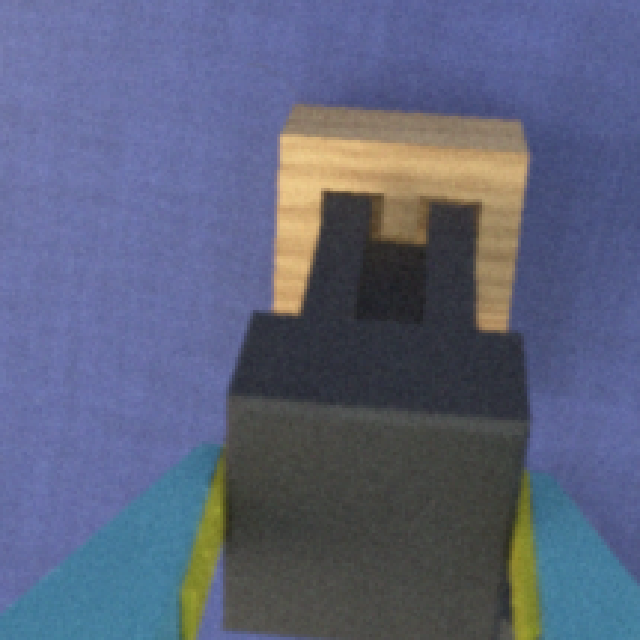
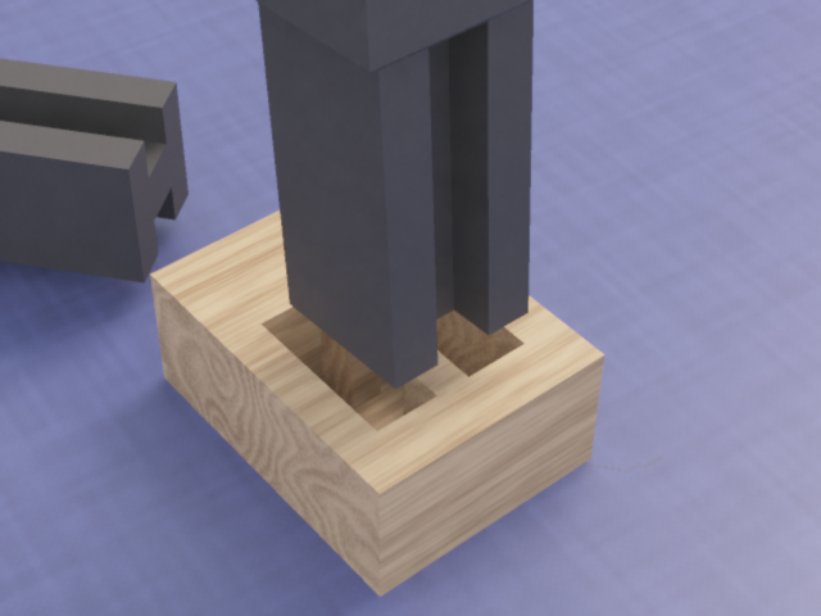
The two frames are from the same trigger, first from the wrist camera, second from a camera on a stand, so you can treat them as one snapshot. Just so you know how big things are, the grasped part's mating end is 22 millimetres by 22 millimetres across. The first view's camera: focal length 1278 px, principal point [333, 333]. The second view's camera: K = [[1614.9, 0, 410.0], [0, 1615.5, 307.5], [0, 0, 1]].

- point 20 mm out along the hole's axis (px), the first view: [391, 318]
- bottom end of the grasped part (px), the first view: [395, 267]
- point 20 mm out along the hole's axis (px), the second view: [392, 218]
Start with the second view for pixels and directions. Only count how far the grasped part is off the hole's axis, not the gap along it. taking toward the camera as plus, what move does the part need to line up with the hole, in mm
-2.4 mm
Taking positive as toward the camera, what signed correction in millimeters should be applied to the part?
-2.4 mm
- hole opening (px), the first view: [395, 270]
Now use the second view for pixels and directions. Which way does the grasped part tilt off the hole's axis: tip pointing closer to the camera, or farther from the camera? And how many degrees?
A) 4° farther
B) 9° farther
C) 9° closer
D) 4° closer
D
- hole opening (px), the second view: [392, 333]
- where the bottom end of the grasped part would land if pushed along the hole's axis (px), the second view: [407, 346]
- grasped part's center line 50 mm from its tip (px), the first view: [377, 441]
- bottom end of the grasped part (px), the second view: [408, 308]
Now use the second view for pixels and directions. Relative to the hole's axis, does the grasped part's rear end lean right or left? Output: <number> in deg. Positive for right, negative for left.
-2
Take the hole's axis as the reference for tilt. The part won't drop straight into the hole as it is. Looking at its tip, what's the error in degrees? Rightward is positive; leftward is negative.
+2°
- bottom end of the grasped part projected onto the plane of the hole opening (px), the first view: [396, 252]
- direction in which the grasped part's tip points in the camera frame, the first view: [0.09, -0.46, 0.88]
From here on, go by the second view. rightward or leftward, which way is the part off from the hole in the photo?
rightward
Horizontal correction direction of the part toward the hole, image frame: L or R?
L
